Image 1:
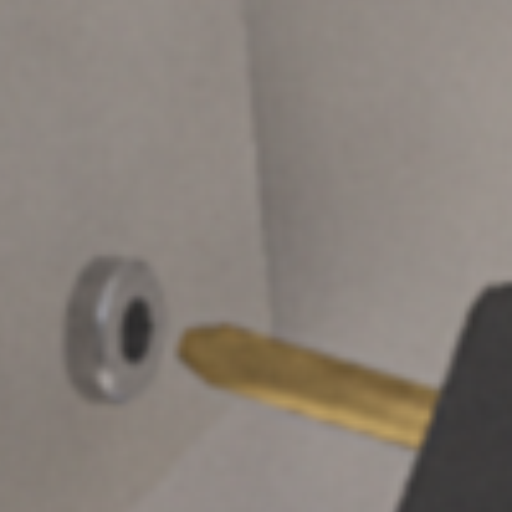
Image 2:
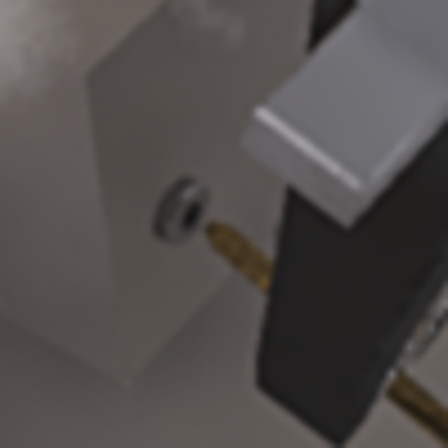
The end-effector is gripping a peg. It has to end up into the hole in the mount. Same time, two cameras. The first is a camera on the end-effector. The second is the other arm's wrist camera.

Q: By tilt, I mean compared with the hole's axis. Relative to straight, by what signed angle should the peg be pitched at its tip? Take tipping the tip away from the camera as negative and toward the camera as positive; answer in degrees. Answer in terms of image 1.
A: -6°
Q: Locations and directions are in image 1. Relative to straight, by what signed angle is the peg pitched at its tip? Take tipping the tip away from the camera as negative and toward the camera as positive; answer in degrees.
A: +6°
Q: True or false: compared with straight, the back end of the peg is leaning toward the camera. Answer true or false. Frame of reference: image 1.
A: false
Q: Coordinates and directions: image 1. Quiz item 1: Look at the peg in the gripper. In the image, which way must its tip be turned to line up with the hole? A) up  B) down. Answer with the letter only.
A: B
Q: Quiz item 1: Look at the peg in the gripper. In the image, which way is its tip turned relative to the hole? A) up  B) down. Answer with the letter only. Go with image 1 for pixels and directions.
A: A
